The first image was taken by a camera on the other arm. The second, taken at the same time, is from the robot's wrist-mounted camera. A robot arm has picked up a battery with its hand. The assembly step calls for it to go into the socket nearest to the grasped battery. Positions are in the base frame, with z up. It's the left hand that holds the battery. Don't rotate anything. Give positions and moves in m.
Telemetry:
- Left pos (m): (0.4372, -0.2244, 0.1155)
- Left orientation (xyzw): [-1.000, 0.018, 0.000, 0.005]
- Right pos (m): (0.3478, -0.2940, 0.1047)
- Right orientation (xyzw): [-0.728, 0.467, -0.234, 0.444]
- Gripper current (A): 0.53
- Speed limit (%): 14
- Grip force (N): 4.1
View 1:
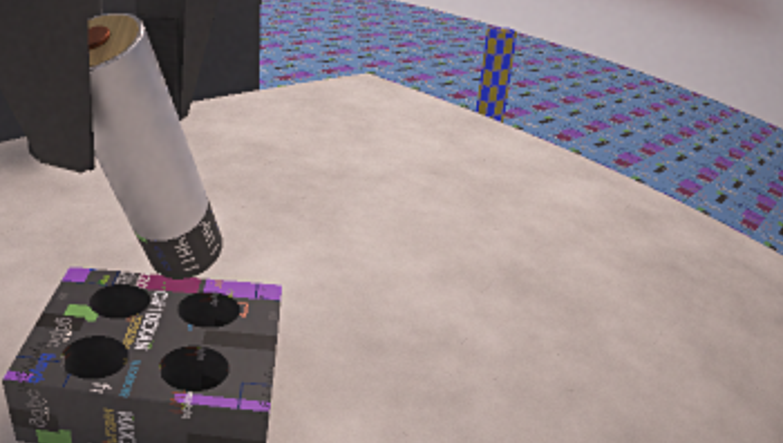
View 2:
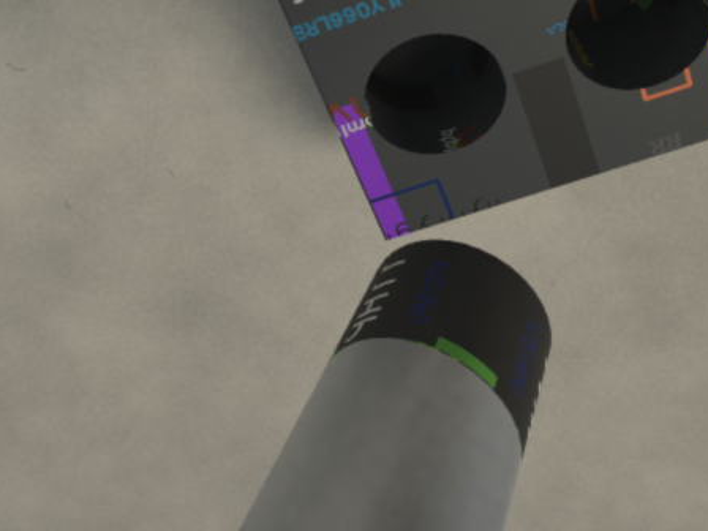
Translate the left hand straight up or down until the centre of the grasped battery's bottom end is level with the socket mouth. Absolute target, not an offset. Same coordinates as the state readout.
(0.4372, -0.2244, 0.0693)
